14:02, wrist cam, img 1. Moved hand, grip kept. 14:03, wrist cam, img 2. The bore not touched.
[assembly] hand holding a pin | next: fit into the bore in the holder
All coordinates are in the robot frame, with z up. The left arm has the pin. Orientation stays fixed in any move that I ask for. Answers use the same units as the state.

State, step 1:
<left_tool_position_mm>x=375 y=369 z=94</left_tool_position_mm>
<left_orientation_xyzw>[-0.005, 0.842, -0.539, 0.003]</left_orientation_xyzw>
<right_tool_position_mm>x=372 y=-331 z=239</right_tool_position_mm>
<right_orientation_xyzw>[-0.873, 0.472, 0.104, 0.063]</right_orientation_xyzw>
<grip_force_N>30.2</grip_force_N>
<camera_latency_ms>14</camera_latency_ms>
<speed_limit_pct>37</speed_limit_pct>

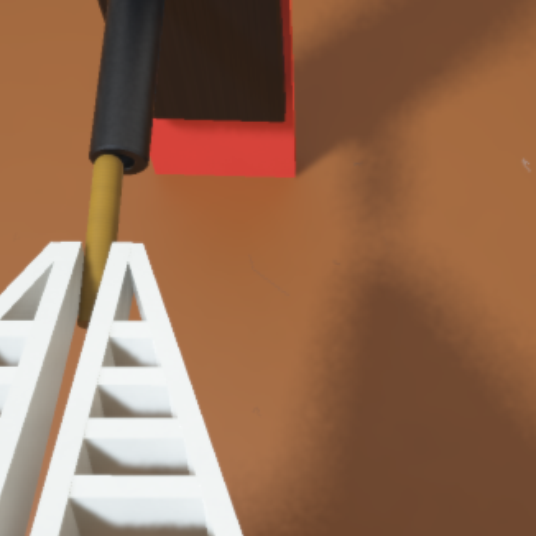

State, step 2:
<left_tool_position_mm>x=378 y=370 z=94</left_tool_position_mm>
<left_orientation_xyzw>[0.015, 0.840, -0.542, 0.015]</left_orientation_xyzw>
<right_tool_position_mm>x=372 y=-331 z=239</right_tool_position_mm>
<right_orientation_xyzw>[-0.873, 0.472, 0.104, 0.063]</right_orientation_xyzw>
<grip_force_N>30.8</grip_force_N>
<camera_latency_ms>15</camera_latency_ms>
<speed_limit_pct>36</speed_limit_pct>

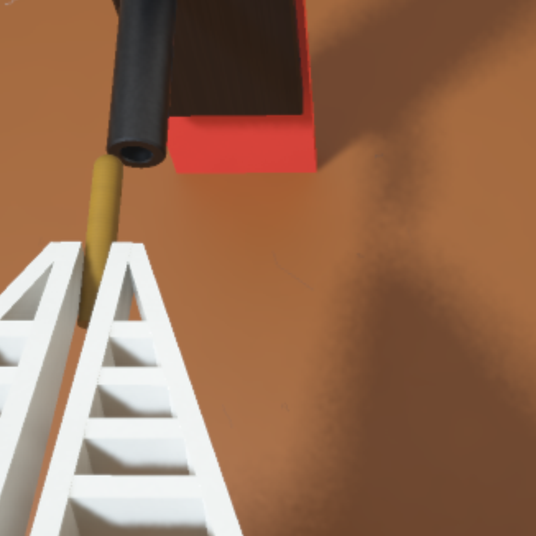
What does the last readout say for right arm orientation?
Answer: [-0.873, 0.472, 0.104, 0.063]

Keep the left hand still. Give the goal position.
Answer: x=378 y=370 z=94
